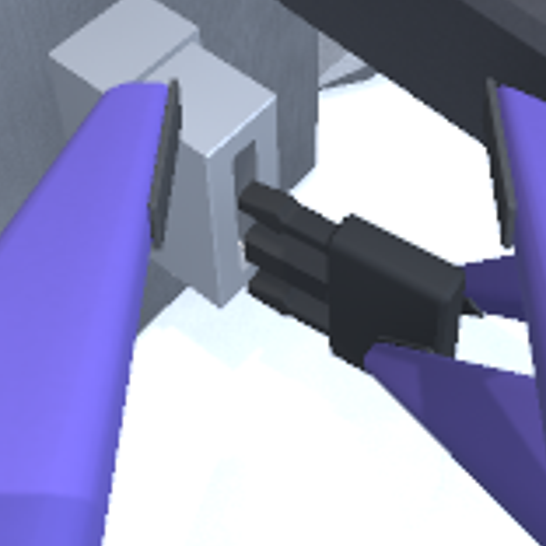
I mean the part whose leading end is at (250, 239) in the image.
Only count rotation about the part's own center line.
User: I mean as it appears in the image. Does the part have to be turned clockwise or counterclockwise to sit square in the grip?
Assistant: counterclockwise
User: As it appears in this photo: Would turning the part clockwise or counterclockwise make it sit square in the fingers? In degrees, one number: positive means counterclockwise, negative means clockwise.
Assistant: 9
